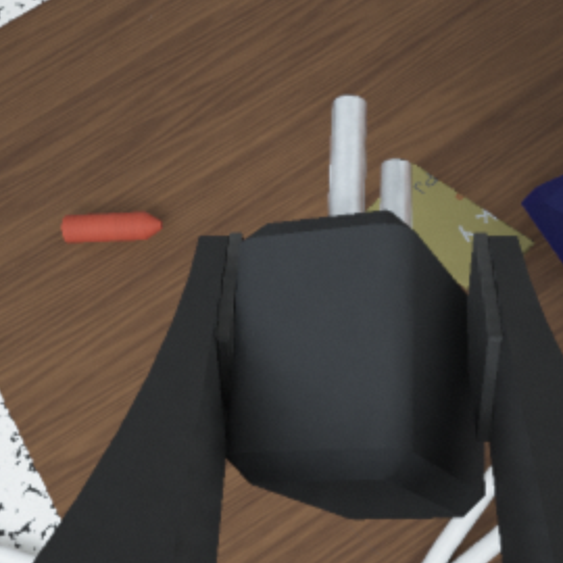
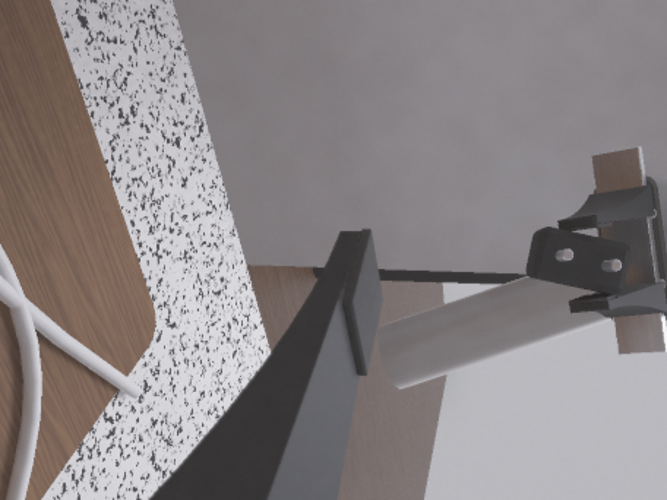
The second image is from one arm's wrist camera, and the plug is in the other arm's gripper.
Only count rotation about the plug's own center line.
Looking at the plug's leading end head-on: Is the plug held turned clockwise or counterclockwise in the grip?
clockwise
